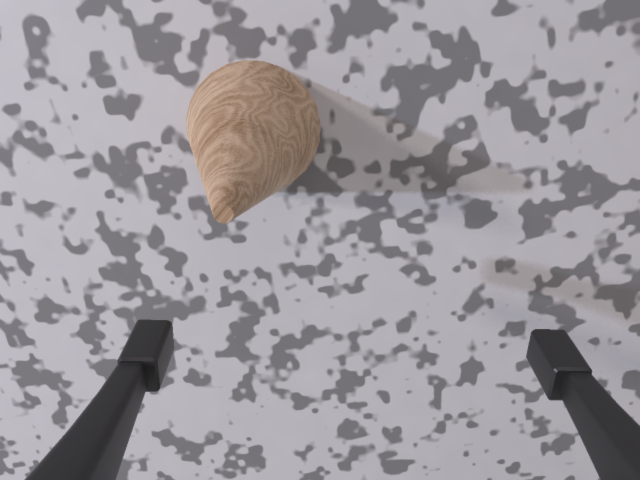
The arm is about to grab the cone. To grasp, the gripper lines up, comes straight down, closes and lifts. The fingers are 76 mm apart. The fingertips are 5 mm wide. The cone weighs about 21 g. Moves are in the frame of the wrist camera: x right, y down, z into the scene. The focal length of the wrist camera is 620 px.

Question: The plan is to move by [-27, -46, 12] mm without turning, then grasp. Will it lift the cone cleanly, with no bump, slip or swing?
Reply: No.

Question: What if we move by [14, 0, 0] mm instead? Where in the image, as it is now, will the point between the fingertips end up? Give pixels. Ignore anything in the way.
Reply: [417, 339]

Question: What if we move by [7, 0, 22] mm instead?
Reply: [373, 323]

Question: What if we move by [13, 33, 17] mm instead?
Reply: [400, 463]

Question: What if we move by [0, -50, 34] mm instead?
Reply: [345, 134]
